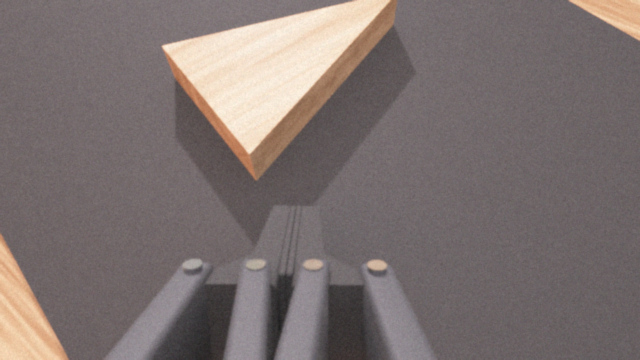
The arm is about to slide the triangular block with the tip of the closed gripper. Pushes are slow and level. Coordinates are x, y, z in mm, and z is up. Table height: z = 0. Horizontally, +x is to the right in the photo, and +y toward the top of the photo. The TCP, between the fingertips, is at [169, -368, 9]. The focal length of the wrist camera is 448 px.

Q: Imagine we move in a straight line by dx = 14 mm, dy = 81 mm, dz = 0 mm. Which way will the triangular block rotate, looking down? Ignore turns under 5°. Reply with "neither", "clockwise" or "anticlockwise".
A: anticlockwise
